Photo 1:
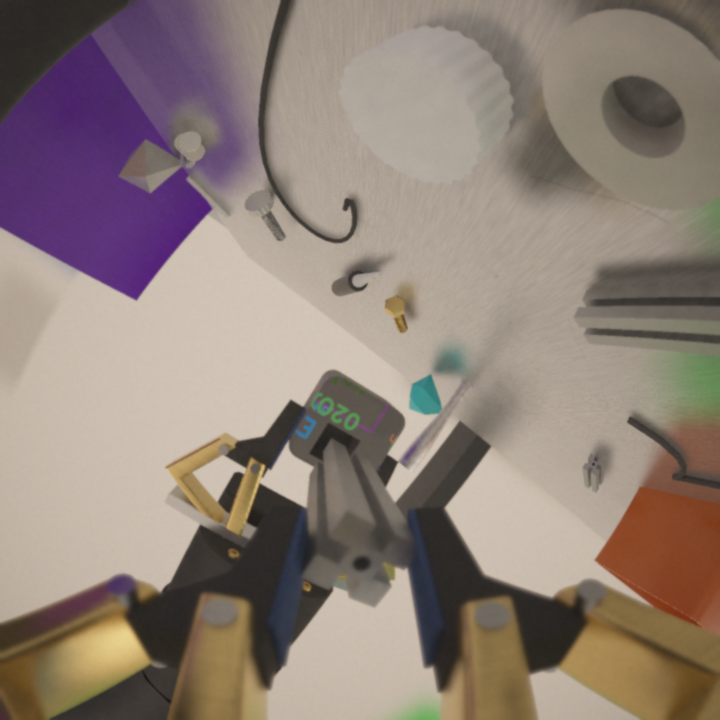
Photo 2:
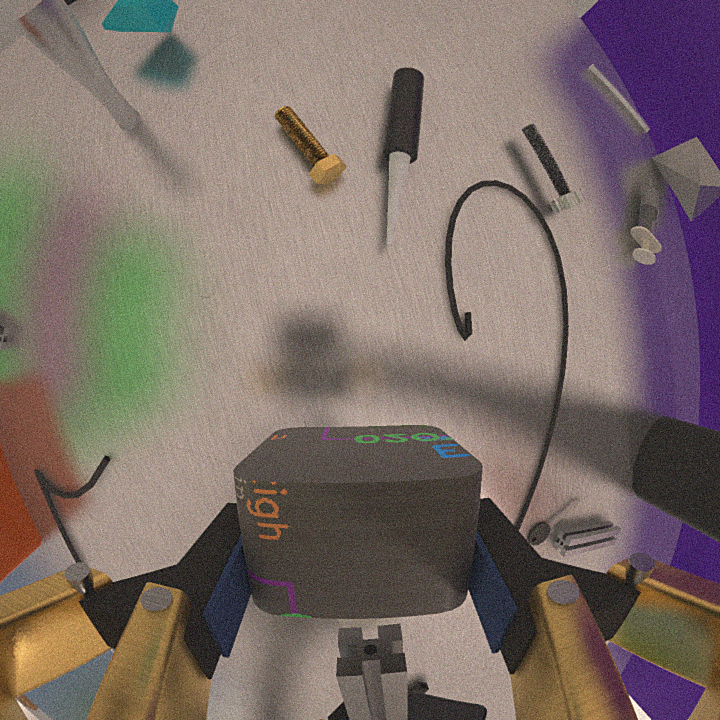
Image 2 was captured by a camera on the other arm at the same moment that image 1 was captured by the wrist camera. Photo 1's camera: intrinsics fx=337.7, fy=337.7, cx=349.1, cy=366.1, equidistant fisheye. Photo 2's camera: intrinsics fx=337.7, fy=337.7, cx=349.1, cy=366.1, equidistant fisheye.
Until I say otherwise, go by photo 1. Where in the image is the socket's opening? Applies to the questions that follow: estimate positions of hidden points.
[334, 447]
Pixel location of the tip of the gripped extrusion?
[339, 467]
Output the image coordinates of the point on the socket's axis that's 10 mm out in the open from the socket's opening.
[336, 456]
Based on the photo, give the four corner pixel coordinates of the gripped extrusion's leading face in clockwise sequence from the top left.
[331, 438], [368, 459], [346, 494], [309, 474]
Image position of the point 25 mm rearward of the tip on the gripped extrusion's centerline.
[344, 490]
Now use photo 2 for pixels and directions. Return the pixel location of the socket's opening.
[371, 583]
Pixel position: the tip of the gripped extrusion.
[370, 649]
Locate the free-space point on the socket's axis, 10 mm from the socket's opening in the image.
[370, 617]
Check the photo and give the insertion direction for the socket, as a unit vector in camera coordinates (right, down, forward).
[-0.02, -1.00, -0.02]
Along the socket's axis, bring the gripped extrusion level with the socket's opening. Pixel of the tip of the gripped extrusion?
[371, 583]
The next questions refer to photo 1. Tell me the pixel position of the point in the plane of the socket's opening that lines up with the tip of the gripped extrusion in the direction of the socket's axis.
[334, 447]
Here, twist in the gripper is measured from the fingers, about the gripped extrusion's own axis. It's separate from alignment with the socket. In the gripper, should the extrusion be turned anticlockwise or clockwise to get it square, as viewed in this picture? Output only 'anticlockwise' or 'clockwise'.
anticlockwise
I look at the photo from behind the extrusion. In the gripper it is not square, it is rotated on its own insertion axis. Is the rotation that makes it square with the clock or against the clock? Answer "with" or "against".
against
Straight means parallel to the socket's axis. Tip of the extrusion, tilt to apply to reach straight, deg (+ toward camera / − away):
7°
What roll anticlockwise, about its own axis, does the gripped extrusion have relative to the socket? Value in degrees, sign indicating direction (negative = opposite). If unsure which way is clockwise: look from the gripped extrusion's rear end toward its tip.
0
